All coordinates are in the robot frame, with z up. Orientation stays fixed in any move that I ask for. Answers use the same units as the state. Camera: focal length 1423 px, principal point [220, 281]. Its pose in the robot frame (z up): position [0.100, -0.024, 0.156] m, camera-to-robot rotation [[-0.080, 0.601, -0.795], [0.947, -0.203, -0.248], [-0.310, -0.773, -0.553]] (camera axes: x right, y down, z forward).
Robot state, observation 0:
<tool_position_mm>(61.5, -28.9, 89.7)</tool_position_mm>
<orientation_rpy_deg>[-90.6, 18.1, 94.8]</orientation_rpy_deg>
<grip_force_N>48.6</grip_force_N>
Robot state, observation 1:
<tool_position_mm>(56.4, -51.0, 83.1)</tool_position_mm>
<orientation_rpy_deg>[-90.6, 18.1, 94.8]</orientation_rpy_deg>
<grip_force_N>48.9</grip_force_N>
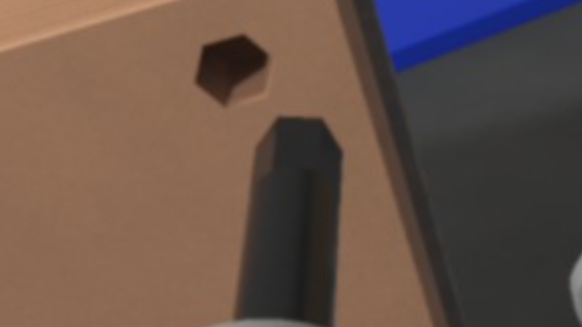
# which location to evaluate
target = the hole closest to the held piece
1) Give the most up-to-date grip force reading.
48.9 N
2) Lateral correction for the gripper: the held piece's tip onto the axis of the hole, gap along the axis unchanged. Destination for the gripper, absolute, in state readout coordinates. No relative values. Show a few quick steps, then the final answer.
Now at (56.4, -51.0, 83.1)
Move by (0.3, -6.1, 2.8)
x: 56.4 + 0.3 = 56.7
y: -51.0 - 6.1 = -57.1
z: 83.1 + 2.8 = 85.9
=> (56.7, -57.1, 85.9)
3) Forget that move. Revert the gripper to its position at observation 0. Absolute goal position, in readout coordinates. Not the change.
(61.5, -28.9, 89.7)
